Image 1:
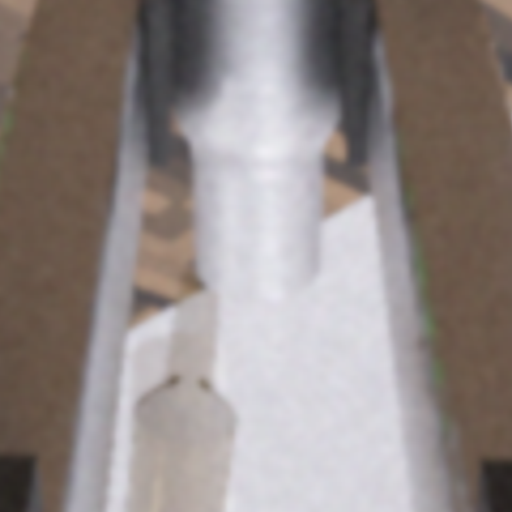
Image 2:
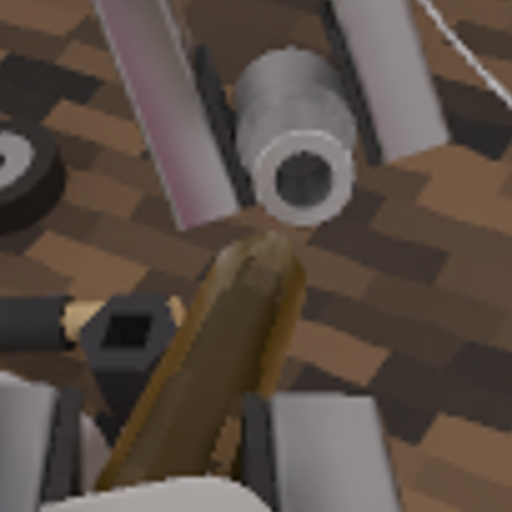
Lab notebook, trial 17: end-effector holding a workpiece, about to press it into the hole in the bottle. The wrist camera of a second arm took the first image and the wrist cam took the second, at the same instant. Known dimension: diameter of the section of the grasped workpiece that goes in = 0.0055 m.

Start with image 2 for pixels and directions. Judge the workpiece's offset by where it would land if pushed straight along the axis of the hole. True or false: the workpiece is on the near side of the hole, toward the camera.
False
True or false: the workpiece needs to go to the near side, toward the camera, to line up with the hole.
True
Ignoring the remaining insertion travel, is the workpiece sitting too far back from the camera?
Yes.
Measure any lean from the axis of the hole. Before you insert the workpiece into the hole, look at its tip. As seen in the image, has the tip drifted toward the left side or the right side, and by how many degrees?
The right side, 8 degrees
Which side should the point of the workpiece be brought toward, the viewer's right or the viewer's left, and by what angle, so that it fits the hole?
The viewer's left, 8°
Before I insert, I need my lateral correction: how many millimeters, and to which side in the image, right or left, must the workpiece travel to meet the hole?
5.1 mm, right
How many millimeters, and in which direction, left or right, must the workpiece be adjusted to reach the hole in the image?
5.1 mm, right
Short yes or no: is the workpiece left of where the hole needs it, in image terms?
Yes
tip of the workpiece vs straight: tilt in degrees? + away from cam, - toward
+6°
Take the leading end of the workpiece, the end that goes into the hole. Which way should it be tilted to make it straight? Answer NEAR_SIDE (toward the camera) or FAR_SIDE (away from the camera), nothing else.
NEAR_SIDE
